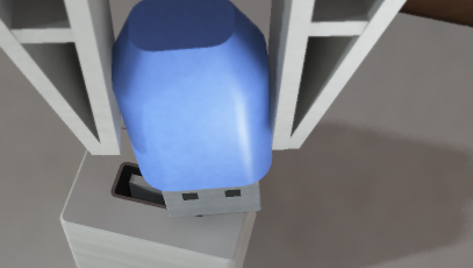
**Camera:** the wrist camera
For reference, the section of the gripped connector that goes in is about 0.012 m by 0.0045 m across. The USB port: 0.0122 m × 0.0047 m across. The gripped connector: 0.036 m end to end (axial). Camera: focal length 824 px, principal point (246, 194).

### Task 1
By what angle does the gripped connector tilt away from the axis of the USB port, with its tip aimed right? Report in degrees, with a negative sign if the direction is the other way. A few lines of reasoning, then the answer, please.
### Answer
Tip at (214, 199)
30 mm back along its center line: (189, 62)
If it were straight, that would be at (214, 54)
The difference has a component of 26.0 px left
At about 10.12 px/mm, that's 26.0 / 10.12 = 2.6 mm
Its tail end leans asin(2.6 / 30) = 5° that way, so its tip points right
Answer: +5
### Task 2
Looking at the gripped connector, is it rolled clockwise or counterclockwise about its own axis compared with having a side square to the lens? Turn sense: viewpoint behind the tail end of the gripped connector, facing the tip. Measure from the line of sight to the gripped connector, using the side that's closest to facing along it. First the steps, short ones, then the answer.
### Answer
Across its tip, its midline runs from (169, 202) to (260, 195)
Square to the camera, that would run from (169, 207) to (259, 190)
So it's rolled about 7° clockwise
Answer: clockwise
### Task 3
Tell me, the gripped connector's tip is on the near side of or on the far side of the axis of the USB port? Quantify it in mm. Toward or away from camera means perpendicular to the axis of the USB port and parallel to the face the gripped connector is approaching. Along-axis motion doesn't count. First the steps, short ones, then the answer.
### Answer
Tip at (214, 199), USB port at (162, 188)
Gap along the axis ≈ 1.9 mm
Pushed straight in, it lands at (214, 206)
Its miss has a component of 20.2 px to the near side
Scale that way ≈ 6.59 px/mm
Offset = 20.2 / 6.59 = 3.1 mm
Answer: 3.1 mm to the near side
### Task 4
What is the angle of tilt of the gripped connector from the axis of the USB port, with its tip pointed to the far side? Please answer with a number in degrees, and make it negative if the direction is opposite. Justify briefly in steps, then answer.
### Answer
If it were straight, the gripped connector would be seen about 28° from end-on
It's seen about 27° from end-on
Its tail end leans 28 - 27 = 1° to the near side, so its tip points to the far side
Answer: +1
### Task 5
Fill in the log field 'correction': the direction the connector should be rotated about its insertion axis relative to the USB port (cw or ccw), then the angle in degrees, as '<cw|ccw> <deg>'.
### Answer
cw 17
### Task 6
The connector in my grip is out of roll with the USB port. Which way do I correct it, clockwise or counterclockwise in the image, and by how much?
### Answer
Clockwise, by 17°.
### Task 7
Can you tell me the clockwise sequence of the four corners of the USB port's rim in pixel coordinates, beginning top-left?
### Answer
(124, 164), (211, 184), (201, 214), (113, 193)
